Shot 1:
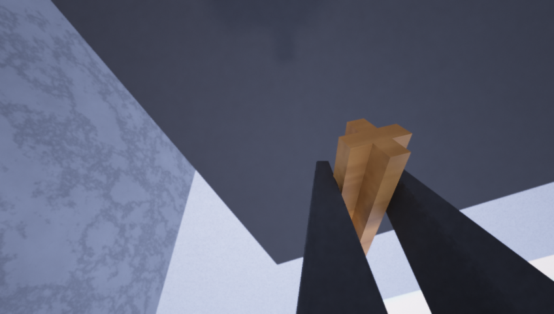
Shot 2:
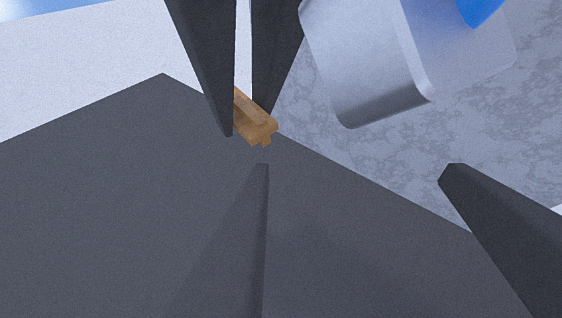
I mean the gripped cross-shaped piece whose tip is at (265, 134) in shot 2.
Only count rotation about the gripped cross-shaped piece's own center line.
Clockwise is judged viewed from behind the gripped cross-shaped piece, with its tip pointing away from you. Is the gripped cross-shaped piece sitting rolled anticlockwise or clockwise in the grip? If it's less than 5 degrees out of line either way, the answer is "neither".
Clockwise

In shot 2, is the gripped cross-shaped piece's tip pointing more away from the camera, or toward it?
Toward

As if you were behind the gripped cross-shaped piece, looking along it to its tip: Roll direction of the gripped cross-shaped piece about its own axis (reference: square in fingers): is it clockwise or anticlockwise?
Clockwise

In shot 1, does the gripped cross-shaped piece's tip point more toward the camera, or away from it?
Toward

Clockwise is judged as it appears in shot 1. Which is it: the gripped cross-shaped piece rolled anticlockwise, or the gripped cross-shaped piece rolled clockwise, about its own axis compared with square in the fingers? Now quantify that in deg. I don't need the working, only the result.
Anticlockwise, 16 degrees

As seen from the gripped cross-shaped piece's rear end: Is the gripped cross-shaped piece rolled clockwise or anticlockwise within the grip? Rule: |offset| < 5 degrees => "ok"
Clockwise
